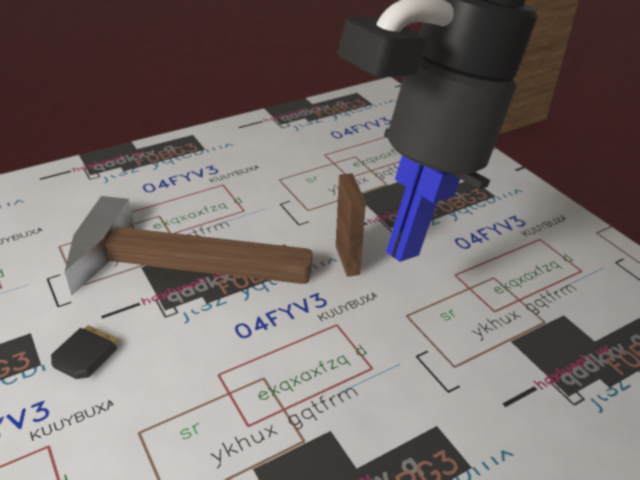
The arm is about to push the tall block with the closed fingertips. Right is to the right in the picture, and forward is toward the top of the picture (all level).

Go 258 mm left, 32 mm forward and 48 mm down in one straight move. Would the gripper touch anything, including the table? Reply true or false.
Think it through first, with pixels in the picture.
Path of the gripper's tip: [402, 254] to [89, 267]
Height above the table: 66 mm to 18 mm
After 259 mm, a finger hits the hammer at [78, 264].
Answer: true
